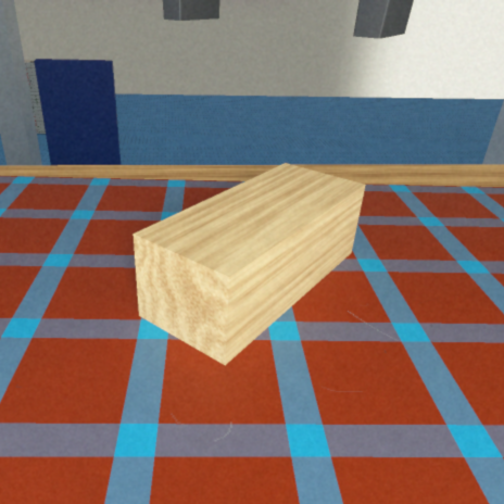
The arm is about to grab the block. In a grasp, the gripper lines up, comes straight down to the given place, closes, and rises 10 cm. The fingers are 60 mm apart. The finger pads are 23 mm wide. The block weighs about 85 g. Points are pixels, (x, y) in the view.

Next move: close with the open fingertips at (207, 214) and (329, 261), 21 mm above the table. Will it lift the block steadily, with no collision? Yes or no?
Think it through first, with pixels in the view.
Way in: clear.
The fingers overlap it by 14 mm from their tips.
Width at the pads: 41 mm
Once gripped, the pads press on it head-on.
Weight: about 85 g
Center of mass: (260, 245), 2 mm horizontally from the middle of where it's gripped
The pads can hold that.
Answer: Yes
